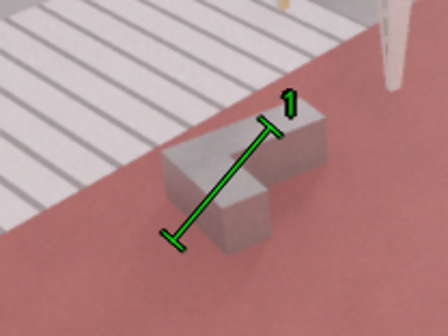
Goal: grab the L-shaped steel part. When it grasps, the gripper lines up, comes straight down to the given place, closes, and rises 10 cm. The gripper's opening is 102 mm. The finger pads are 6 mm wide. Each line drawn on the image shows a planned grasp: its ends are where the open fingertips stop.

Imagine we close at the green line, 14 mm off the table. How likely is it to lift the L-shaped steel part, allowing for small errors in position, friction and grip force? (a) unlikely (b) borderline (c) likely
a
